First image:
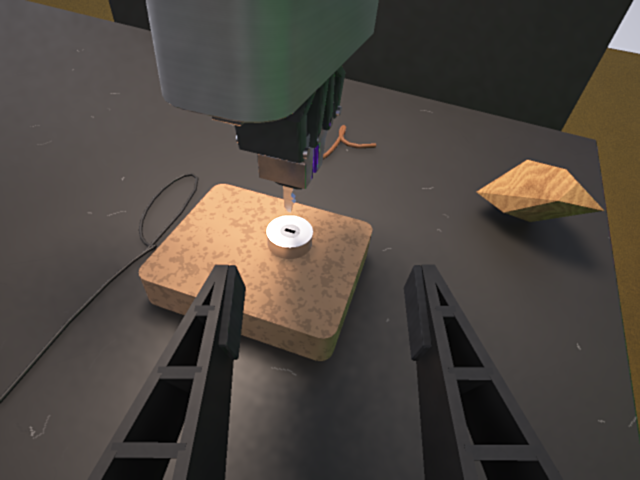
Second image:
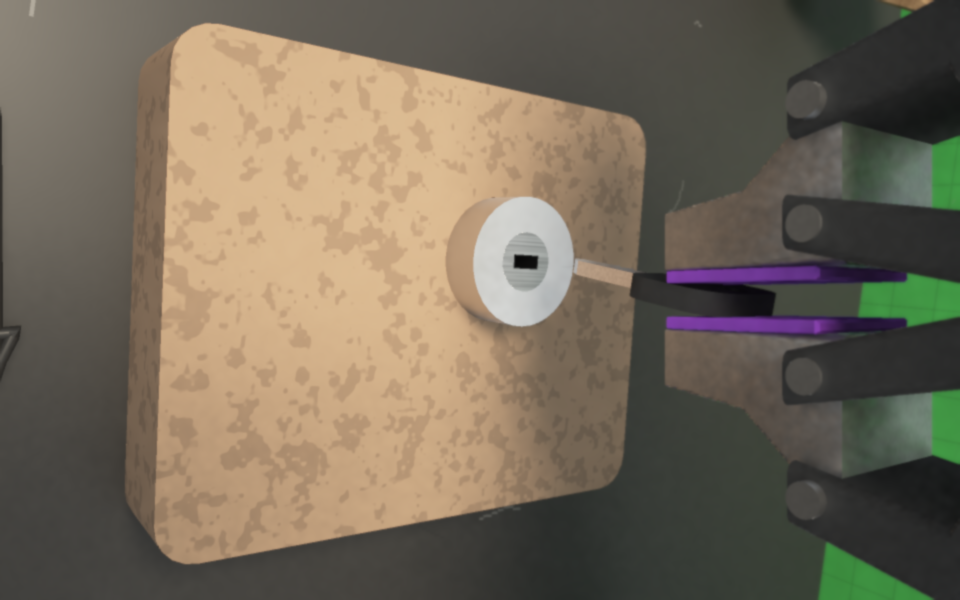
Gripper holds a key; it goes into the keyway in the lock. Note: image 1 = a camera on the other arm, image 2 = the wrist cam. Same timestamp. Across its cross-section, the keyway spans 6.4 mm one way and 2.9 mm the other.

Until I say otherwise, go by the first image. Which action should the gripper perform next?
Swing the key's back end 6 deg away from the viewer, pivoting on its leading end. Then slide it straight in.
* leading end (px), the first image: (290, 210)
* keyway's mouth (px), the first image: (290, 230)
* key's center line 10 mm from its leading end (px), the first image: (289, 197)
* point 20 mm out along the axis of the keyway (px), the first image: (290, 204)
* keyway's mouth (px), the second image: (525, 261)
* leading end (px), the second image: (578, 265)
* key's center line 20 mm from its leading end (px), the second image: (660, 284)
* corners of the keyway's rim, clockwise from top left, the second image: (514, 254), (538, 255), (537, 269), (513, 268)
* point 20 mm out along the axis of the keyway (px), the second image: (596, 267)
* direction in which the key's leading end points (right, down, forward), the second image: [-0.59, -0.20, 0.78]
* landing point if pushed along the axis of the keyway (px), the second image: (525, 261)
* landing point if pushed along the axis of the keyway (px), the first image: (289, 230)
